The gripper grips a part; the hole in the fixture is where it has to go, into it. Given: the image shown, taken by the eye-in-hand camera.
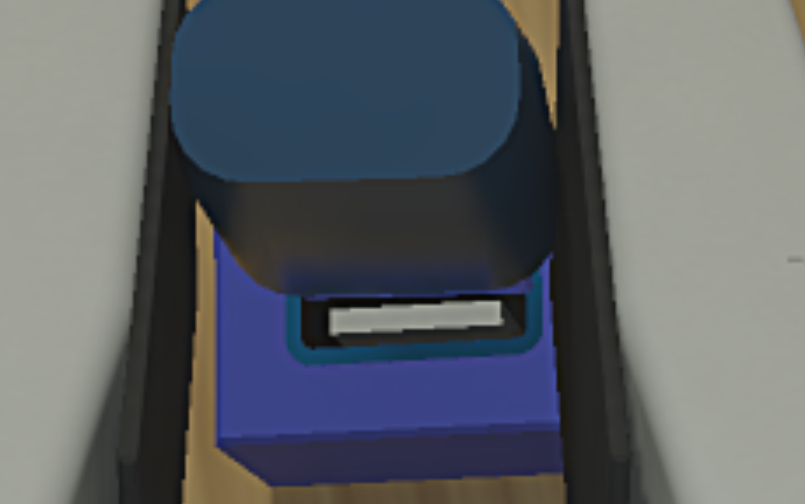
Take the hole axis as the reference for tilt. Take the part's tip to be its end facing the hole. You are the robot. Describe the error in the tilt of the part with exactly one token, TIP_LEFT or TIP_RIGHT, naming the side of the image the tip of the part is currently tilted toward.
TIP_LEFT
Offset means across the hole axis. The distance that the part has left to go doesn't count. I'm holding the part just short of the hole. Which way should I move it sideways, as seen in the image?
Left.
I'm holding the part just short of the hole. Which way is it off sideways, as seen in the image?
Right.
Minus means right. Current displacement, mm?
-2 mm
